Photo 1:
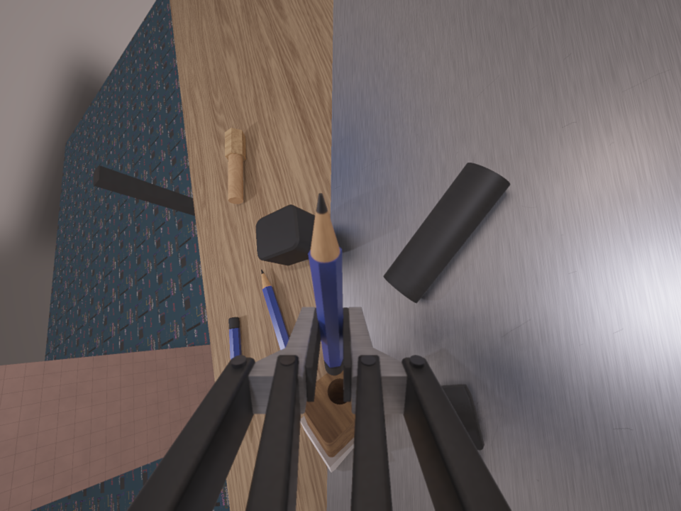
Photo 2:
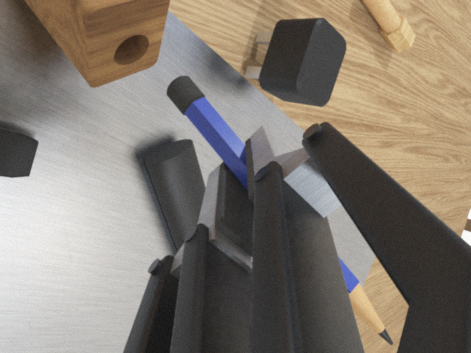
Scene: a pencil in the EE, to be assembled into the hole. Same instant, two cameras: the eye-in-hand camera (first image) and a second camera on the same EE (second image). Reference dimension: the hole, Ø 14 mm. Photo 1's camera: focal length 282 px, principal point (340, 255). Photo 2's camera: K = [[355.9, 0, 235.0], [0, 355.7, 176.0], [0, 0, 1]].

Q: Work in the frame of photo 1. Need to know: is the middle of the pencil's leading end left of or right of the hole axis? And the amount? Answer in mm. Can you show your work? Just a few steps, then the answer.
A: Leading end at (334, 366), hole at (339, 391)
Gap along the axis ≈ 17.1 mm
Pushed straight in, it lands at (335, 377)
Its miss has a component of 4.2 px left
Scale that way ≈ 1.75 px/mm
Offset = 4.2 / 1.75 = 2.4 mm
Answer: 2.4 mm left
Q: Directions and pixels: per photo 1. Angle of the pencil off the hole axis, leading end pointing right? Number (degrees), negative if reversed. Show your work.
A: Leading end at (334, 366)
50 mm back along its center line: (330, 319)
If it were straight, that would be at (331, 319)
The difference has a component of 1.3 px left
At about 2.46 px/mm, that's 1.3 / 2.46 = 0.5 mm
Its rear end leans asin(0.5 / 50) = 1° that way, so its leading end points right
Answer: 1
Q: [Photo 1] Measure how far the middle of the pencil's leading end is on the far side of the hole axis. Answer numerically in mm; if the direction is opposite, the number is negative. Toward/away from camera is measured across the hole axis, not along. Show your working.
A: Photo 1: leading end at (334, 366), hole at (339, 391)
Photo 2: leading end at (176, 84), hole at (131, 50)
Let g be the gap along the axis, d the offset away from photo 1's camera, and s the offset to the right in photo 1
s ≈ -2.4 mm
In photo 1 it looks 12.0 mm out along the axis: 0.29 g + 0.96 d + 0.02 s = 12.0
In photo 2 it looks 17.5 mm out along the axis: 0.84 g + 0.51 d + 0.21 s = 17.5
Solving: g = 16.9 mm, d = 7.4 mm
Answer: 7.4
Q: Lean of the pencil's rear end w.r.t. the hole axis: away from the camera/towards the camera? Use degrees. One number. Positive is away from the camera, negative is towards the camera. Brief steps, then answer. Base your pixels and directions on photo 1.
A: If it were straight, the pencil would be seen about 21° from end-on
It's seen about 21° from end-on
Its rear end leans 21 - 21 = 0°
Answer: 0
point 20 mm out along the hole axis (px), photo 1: (339, 378)
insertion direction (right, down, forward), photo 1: [0.01, 0.68, 0.74]
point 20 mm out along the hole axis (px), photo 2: (165, 93)
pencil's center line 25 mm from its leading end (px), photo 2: (220, 136)
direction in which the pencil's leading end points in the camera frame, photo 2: [-0.63, -0.76, 0.15]
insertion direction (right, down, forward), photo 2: [-0.62, -0.77, 0.15]
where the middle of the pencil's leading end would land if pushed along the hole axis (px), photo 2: (148, 50)
